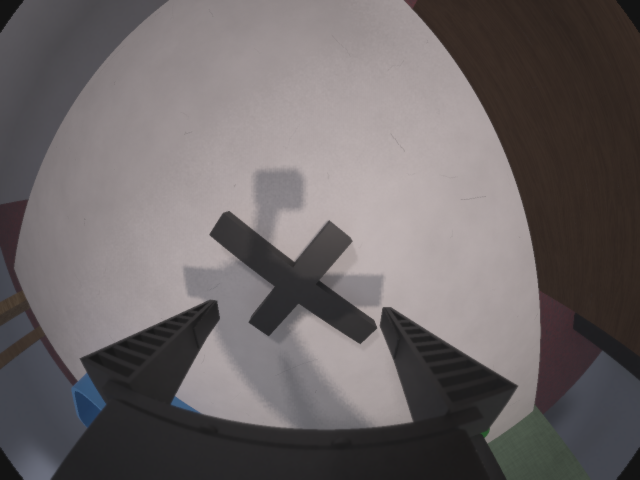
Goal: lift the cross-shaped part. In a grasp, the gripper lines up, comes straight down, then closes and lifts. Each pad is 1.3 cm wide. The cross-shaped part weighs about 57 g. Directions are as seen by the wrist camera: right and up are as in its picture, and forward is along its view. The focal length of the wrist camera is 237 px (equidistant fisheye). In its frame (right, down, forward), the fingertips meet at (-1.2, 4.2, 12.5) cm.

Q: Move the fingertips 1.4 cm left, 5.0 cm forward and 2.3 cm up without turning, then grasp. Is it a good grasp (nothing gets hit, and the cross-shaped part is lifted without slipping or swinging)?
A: Yes

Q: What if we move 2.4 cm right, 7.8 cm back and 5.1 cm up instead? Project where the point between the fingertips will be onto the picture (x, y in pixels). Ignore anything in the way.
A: (379, 194)

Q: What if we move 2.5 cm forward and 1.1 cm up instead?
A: (301, 287)
